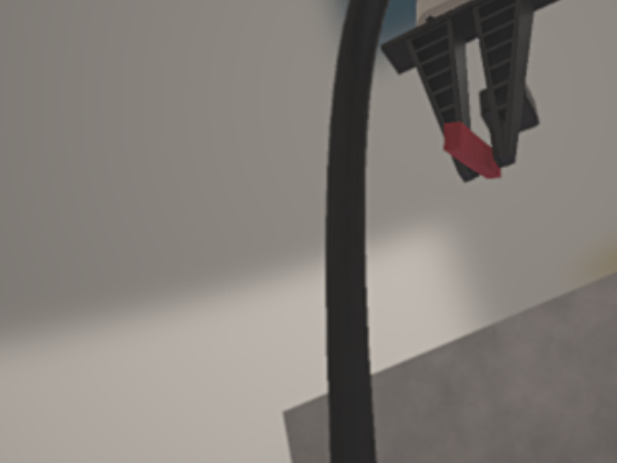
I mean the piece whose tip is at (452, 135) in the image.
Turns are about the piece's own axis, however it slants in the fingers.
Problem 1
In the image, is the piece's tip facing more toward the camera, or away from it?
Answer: toward
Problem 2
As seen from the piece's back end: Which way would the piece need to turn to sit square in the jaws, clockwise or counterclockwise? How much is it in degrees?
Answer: 17 degrees clockwise
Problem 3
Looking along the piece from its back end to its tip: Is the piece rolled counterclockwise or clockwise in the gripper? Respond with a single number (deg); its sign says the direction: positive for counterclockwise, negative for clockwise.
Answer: 17
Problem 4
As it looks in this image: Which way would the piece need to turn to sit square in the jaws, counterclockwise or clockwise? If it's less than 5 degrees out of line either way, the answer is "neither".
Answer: counterclockwise
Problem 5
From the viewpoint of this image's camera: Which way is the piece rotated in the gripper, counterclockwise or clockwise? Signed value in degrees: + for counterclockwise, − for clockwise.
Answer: -17
